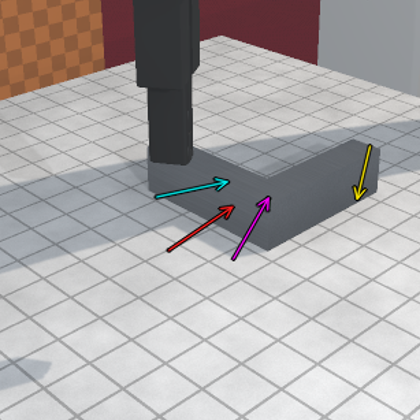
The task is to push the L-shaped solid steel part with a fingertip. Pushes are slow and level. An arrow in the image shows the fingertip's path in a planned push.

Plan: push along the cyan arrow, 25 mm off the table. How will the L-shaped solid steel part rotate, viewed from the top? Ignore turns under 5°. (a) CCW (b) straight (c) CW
b
